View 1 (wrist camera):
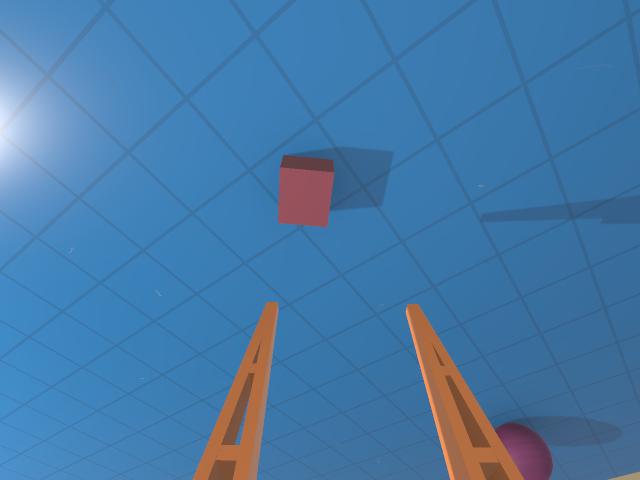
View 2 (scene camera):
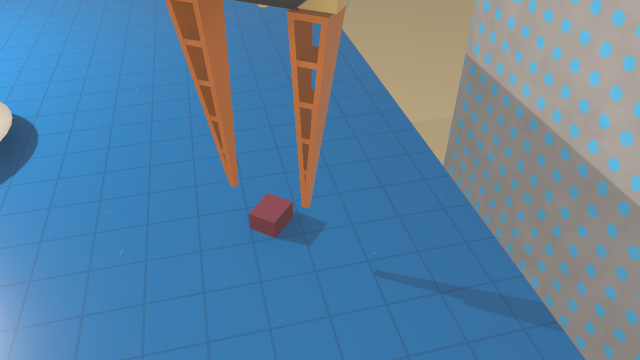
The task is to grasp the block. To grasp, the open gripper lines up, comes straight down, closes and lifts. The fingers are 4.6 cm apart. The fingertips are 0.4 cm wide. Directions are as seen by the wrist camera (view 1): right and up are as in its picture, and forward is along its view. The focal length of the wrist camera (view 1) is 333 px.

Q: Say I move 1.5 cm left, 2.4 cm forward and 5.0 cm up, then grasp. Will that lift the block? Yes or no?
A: Yes
